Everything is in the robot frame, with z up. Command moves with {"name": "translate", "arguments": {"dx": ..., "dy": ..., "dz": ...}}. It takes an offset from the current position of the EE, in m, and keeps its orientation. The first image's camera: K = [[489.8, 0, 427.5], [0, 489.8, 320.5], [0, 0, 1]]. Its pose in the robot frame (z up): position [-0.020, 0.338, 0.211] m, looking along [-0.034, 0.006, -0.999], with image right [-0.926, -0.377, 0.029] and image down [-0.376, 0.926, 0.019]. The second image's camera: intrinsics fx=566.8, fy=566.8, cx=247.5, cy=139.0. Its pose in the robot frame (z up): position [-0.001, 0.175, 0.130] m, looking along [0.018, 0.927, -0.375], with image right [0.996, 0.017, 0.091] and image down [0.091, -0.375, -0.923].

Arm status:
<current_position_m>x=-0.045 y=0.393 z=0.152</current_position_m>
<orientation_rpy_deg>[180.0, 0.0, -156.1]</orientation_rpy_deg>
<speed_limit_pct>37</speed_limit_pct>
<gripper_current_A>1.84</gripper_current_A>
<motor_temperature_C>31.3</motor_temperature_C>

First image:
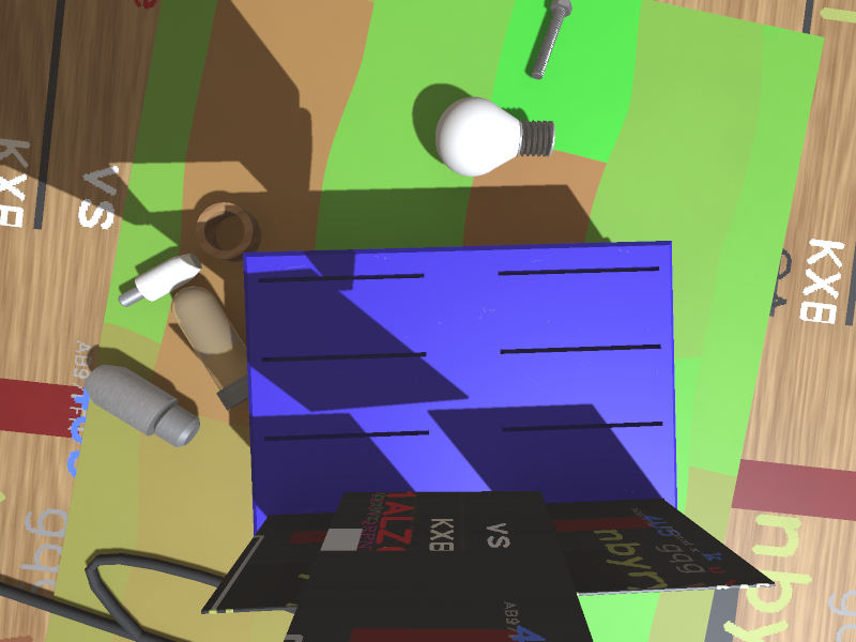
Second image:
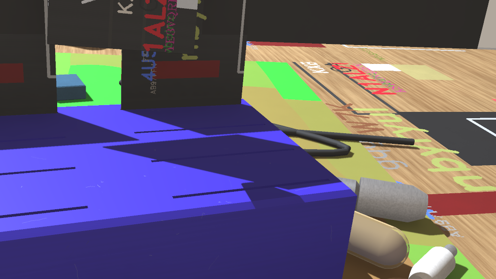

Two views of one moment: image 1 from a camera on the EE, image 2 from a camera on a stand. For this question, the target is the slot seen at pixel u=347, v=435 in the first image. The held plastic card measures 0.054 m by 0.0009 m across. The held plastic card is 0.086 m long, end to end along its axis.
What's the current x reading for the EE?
-0.045 m
